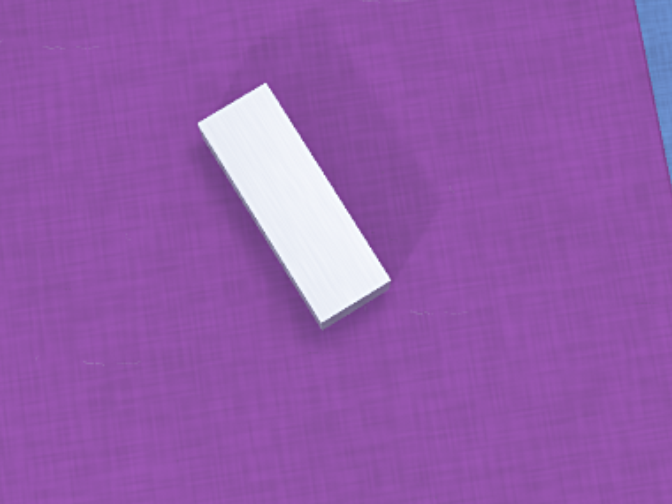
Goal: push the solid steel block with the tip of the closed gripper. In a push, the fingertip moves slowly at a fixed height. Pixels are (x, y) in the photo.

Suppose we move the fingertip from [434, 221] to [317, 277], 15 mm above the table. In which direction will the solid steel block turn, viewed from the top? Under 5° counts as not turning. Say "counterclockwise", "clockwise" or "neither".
clockwise
